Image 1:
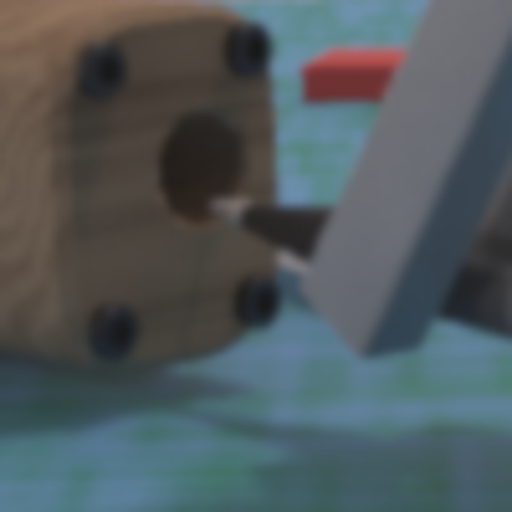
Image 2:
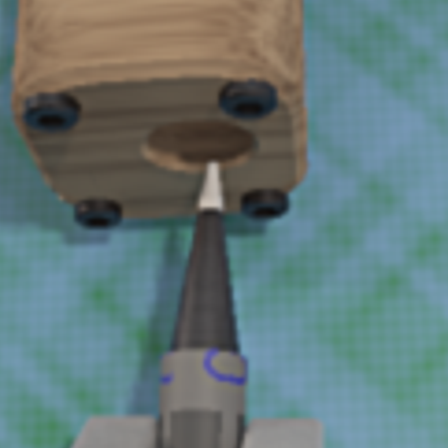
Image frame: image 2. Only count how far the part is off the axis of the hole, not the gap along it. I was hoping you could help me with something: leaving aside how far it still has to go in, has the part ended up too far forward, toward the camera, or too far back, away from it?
back
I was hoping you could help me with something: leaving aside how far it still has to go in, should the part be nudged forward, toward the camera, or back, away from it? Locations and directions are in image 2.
forward
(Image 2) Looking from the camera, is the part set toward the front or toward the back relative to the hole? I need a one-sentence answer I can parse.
It is set toward the back.
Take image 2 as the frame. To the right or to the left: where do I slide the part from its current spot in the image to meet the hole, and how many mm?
To the left, 1.4 mm
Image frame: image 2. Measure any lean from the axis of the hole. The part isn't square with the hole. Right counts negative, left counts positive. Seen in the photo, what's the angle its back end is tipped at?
3°
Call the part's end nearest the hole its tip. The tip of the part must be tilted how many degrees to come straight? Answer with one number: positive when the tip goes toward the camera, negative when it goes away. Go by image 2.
-5°
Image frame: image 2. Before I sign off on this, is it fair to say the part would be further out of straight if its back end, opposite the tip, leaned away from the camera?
Yes
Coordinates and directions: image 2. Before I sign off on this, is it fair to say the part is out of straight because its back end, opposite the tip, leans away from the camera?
Yes
